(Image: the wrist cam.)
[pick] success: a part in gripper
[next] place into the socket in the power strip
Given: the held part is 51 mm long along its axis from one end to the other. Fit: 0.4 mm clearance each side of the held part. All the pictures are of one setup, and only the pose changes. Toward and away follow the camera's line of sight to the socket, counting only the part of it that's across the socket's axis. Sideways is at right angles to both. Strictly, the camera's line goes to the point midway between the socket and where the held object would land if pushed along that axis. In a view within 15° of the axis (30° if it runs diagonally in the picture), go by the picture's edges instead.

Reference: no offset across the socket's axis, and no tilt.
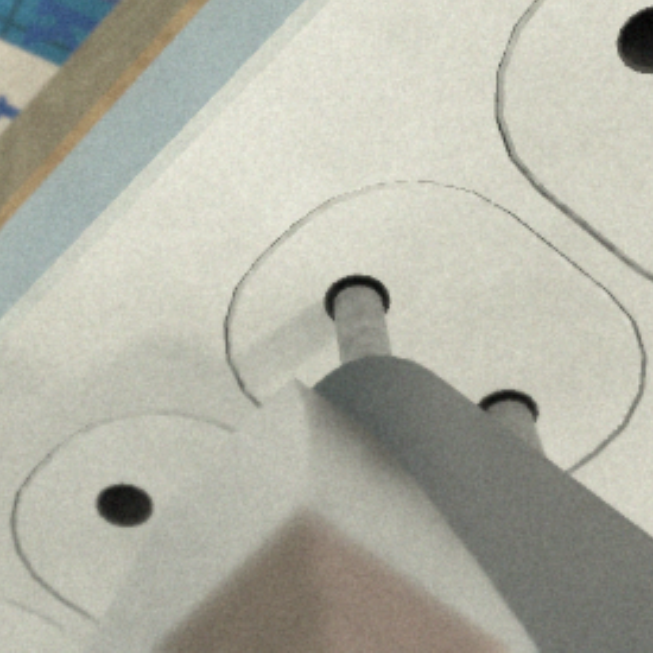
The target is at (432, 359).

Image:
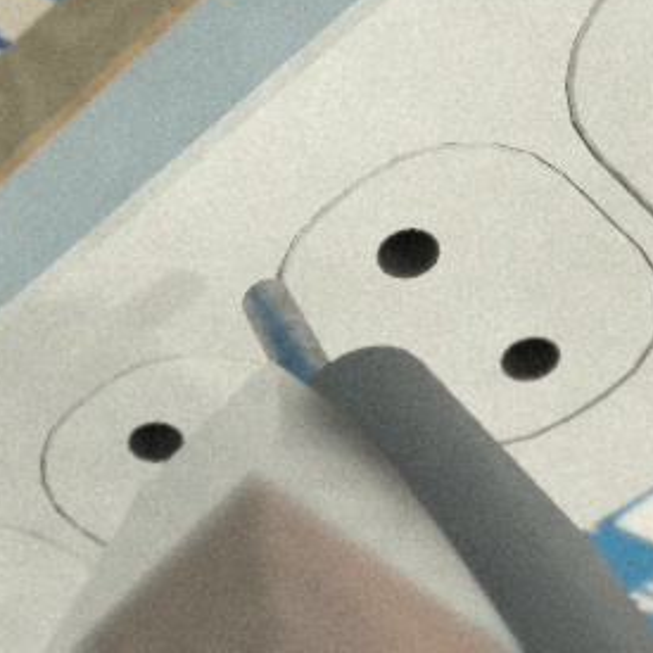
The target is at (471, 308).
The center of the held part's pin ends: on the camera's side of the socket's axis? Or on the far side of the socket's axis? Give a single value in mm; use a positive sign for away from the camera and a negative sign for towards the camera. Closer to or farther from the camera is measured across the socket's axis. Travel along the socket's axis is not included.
-5.5
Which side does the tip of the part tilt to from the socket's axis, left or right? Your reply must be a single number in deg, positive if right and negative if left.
-12
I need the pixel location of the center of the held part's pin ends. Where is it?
(323, 355)

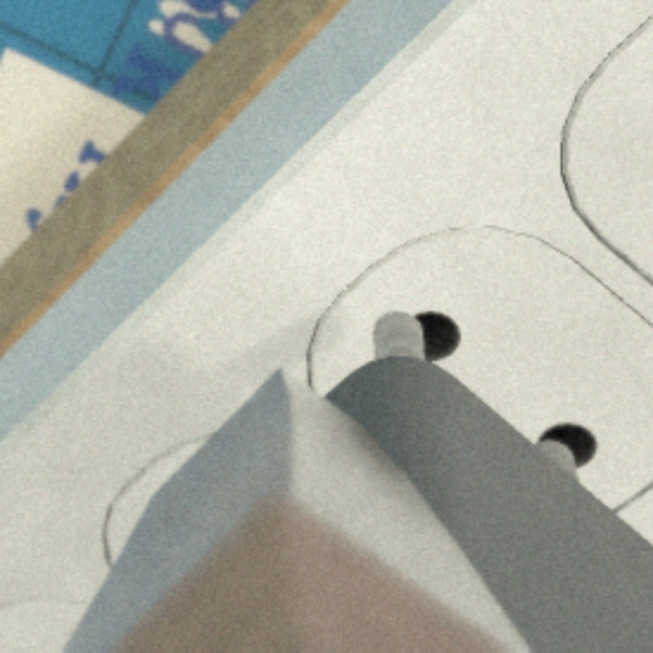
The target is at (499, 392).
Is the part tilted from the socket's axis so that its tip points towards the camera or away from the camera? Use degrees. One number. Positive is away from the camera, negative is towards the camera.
3
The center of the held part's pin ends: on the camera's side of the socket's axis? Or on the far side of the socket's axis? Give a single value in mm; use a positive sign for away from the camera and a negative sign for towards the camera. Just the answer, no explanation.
-6.4
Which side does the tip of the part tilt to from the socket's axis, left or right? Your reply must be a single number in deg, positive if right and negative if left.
2
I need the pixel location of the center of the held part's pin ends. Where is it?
(473, 393)

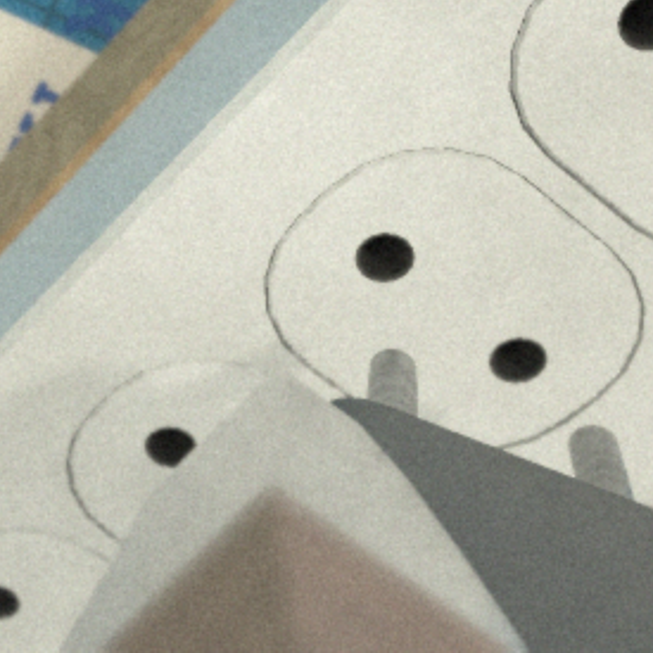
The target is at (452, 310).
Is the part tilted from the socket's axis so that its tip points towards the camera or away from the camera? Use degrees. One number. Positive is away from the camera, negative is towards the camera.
9
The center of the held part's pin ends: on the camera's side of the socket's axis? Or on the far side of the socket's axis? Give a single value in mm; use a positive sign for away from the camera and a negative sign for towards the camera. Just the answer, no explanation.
1.8
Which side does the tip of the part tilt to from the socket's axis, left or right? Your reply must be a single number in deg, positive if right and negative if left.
6
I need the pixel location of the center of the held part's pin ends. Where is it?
(491, 404)
